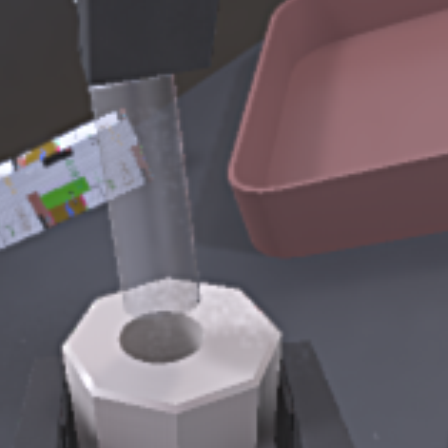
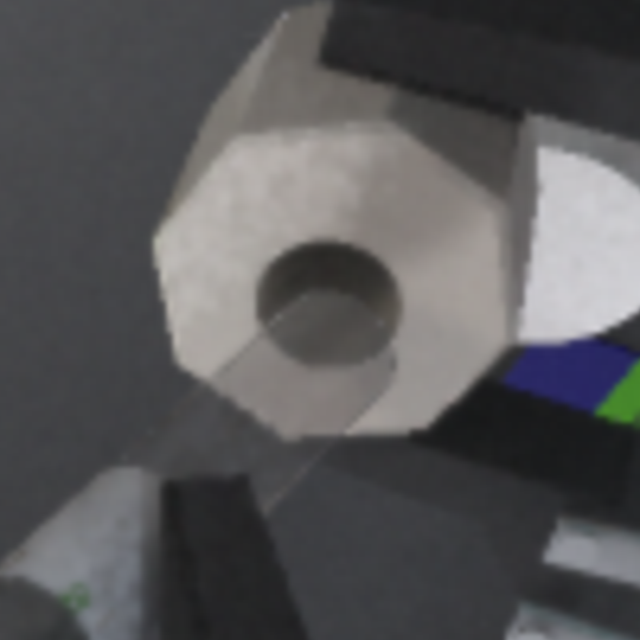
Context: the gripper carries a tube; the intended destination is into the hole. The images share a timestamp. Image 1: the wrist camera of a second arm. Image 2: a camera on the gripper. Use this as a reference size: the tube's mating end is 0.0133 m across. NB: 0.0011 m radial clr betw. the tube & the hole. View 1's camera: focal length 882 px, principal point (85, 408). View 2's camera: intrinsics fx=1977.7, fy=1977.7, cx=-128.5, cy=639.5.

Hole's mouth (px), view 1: (161, 336)
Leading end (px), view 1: (163, 309)
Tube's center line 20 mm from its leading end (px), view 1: (147, 193)
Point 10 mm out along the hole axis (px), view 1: (159, 290)
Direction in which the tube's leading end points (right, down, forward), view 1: [0.17, 0.92, 0.36]
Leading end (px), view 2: (341, 344)
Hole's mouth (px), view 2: (327, 306)
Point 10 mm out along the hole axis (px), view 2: (313, 354)
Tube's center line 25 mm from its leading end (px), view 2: (216, 463)
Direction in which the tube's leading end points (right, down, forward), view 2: [0.62, -0.54, 0.57]
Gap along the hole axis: 7.8 mm
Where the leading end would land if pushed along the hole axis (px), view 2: (351, 307)
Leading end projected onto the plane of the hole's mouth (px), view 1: (165, 344)
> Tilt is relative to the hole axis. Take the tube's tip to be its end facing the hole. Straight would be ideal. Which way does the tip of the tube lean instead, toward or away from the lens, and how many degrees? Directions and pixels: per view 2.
Toward the lens, 4°
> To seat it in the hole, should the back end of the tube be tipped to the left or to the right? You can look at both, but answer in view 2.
right
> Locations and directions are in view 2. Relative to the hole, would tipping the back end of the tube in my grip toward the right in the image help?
Yes
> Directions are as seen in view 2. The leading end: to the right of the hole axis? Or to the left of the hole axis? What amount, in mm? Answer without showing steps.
2.4 mm right
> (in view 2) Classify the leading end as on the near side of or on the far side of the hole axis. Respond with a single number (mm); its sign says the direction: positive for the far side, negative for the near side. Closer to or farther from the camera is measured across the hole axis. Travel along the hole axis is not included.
-0.5
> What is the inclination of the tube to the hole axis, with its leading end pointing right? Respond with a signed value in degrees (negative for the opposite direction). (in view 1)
5
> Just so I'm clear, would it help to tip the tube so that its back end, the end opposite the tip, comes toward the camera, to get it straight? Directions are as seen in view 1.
Yes
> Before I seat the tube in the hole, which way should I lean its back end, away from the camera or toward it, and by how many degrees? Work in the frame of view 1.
Toward the camera, by 20 degrees.
